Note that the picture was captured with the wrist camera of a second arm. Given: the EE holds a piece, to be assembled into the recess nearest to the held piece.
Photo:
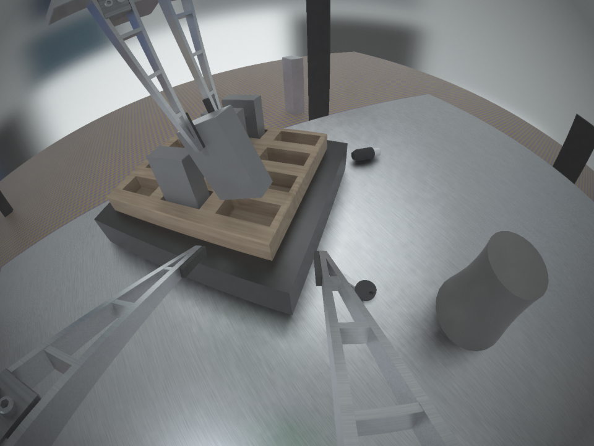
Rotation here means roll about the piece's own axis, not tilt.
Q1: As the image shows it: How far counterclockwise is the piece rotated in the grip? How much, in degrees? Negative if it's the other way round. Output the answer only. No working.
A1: 4
